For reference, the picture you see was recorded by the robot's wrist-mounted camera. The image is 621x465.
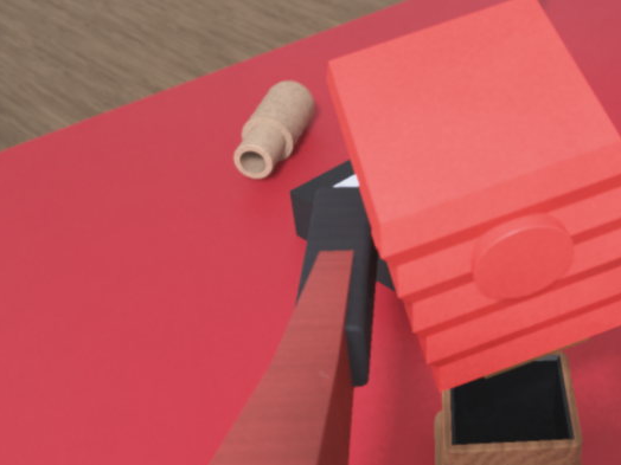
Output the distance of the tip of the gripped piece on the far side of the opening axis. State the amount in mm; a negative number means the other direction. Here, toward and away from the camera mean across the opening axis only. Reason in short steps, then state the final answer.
Leading end at (520, 319), opening at (508, 397)
Gap along the axis ≈ 16.3 mm
Pushed straight in, it lands at (518, 383)
Its miss has a component of 14.2 px away from the camera
Scale that way ≈ 3.79 px/mm
Offset = 14.2 / 3.79 = 3.7 mm
Answer: 3.7
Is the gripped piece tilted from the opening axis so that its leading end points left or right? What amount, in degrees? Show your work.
Leading end at (520, 319)
50 mm back along its center line: (470, 123)
If it were straight, that would be at (526, 66)
The difference has a component of 53.0 px left
At about 6.92 px/mm, that's 53.0 / 6.92 = 7.7 mm
Its rear end leans asin(7.7 / 50) = 9° that way, so its leading end points right
Answer: 9 degrees right
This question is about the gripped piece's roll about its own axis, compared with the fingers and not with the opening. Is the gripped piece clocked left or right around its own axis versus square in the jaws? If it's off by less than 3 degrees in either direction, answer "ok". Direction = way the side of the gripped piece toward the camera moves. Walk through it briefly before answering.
Across its leading end, its midline runs from (472, 336) to (567, 301)
Square in the fingers, that would run from (470, 326) to (570, 311)
So it's rolled about 15° right
Answer: Right
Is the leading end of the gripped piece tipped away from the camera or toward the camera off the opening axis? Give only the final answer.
Away
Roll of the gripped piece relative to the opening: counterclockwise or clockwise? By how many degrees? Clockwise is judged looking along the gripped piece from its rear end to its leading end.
13 degrees counterclockwise
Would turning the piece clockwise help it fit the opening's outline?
Yes.
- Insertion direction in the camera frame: [-0.01, 0.82, 0.58]
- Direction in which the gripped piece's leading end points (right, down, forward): [0.15, 0.62, 0.77]
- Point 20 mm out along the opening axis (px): (510, 317)
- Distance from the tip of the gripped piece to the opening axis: 4.2 mm
